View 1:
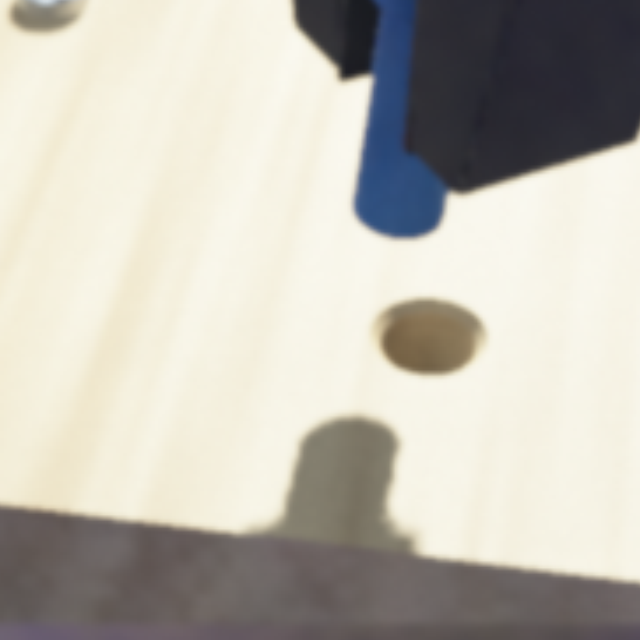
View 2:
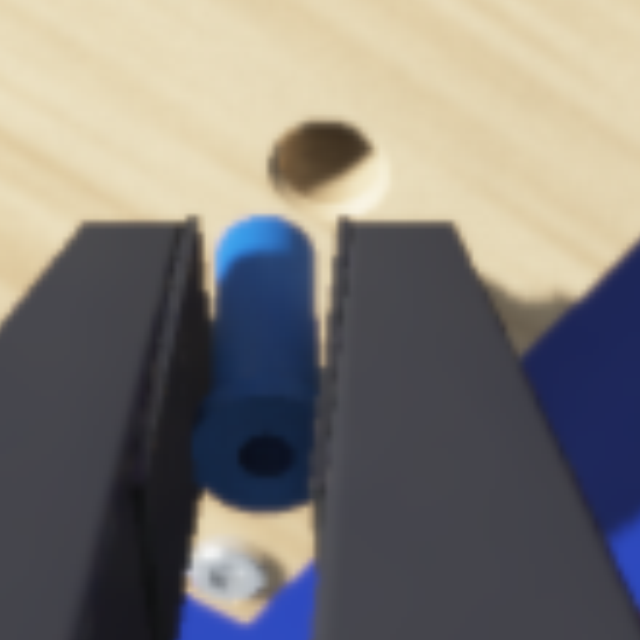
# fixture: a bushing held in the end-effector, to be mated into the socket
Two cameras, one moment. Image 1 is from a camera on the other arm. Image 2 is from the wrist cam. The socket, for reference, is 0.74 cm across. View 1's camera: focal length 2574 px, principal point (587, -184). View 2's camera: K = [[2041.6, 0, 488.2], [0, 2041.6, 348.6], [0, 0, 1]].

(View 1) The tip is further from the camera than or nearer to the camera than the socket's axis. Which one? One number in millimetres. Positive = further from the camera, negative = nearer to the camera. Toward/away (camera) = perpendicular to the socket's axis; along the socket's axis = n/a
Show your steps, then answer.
View 1: tip at (398, 208), socket at (429, 336)
View 2: tip at (265, 257), socket at (328, 169)
Let g be the gap along the axis, d the offset away from view 1's camera, and s the offset to the right in view 1
s ≈ -3.0 mm
In view 1 it looks 9.1 mm out along the axis: 0.76 g + 0.64 d + 0.01 s = 9.1
In view 2 it looks -3.8 mm across the axis (right is positive): -0.9 d + 0.43 s = -3.8
Solving: g = 9.7 mm, d = 2.8 mm
So: 2.8
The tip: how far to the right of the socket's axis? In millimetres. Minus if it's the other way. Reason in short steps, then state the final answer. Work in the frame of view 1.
Tip at (398, 208), socket at (429, 336)
Gap along the axis ≈ 9.6 mm
Pushed straight in, it lands at (391, 309)
Its miss has a component of 39.5 px to the left
Scale that way ≈ 13.17 px/mm
Offset = 39.5 / 13.17 = 3.0 mm
So: -3.0
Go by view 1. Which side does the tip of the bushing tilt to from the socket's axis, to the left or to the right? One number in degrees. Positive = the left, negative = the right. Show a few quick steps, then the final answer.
Tip at (398, 208)
10 mm back along its center line: (416, 103)
If it were straight, that would be at (406, 98)
The difference has a component of 11.0 px to the right
At about 13.76 px/mm, that's 11.0 / 13.76 = 0.8 mm
Its rear end leans asin(0.8 / 10) = 5° that way, so its tip points to the left
So: 5
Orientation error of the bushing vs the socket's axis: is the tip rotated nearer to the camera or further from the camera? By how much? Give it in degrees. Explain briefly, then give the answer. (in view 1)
Tip at (398, 208)
10 mm back along its center line: (416, 103)
If it were straight, that would be at (406, 98)
The difference has a component of 4.2 px nearer to the camera
At about 7.99 px/mm, that's 4.2 / 7.99 = 0.5 mm
Its rear end leans asin(0.5 / 10) = 3° that way, so its tip points further from the camera
So: further, 3 degrees
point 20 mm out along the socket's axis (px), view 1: (446, 118)
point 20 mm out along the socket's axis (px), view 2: (310, 337)
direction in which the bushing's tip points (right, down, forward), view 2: [-0.09, -0.59, 0.80]
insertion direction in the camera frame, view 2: [0.00, -0.63, 0.78]
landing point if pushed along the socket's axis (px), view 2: (276, 181)
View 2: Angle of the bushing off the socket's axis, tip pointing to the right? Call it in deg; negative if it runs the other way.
-5
